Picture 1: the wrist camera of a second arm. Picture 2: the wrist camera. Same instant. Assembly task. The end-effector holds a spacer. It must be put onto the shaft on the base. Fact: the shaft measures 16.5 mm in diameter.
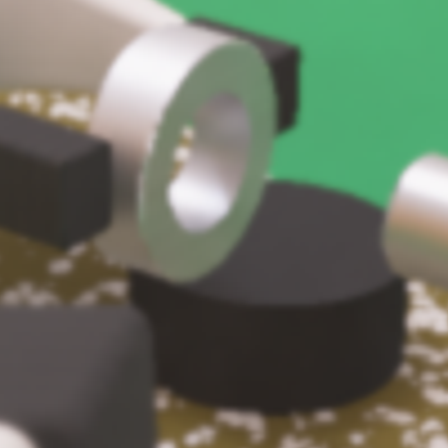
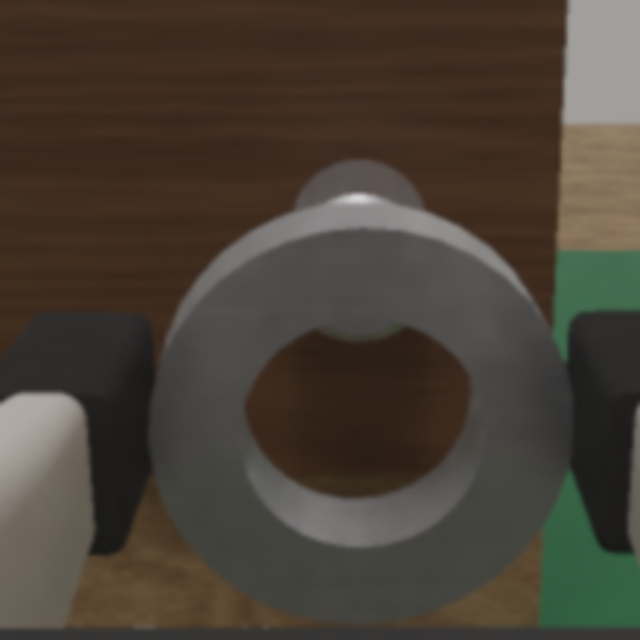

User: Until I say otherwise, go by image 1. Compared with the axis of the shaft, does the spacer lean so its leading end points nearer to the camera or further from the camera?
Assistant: further
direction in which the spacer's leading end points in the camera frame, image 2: [-0.05, -0.33, 0.94]
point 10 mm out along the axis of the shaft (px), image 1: (346, 192)
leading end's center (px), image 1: (212, 162)
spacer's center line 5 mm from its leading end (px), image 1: (181, 153)
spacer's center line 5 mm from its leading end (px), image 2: (360, 415)
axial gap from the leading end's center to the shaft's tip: 31.8 mm

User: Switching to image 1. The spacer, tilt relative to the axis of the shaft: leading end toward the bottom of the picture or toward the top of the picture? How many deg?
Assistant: 1 degree up
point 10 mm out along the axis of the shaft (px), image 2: (359, 299)
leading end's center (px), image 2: (357, 395)

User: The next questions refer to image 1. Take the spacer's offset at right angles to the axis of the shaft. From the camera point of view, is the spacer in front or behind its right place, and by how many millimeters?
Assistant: Behind, 1.2 mm
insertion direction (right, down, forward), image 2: [0.00, -0.34, 0.94]
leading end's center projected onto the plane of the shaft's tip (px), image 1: (410, 227)
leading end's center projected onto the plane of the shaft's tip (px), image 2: (357, 291)
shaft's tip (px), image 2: (359, 272)
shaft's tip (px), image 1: (411, 212)

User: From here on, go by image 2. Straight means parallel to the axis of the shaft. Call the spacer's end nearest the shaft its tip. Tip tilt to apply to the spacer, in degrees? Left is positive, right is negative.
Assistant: -3°

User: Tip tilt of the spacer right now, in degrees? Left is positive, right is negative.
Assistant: +3°
